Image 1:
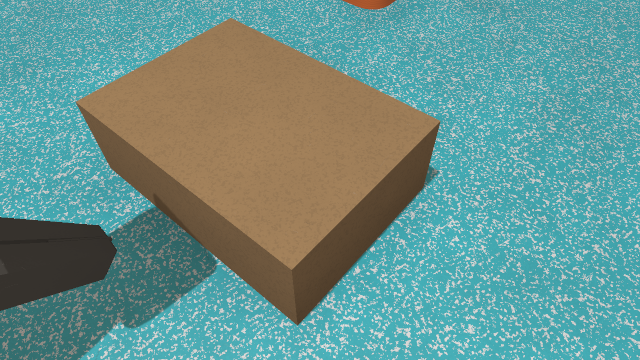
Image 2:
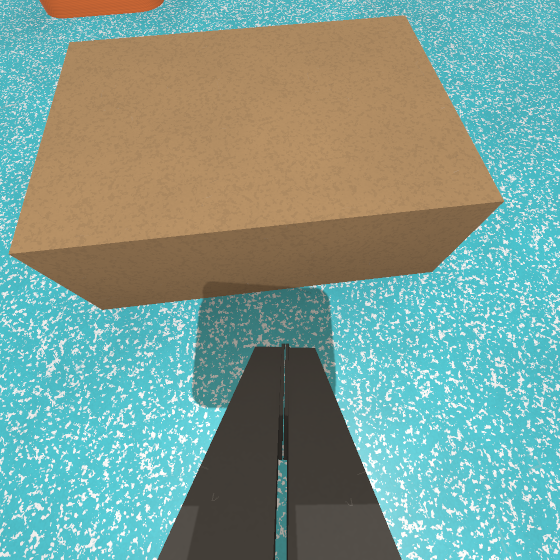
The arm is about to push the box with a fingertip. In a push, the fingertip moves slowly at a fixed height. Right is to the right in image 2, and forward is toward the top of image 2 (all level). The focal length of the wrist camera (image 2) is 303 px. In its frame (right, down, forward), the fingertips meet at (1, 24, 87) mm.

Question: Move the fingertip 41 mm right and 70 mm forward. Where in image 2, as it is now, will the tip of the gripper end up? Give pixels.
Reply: (392, 175)

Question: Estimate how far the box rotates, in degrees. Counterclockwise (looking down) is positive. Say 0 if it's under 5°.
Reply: 22

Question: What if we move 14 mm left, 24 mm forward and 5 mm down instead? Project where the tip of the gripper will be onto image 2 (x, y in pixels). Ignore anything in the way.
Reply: (242, 291)
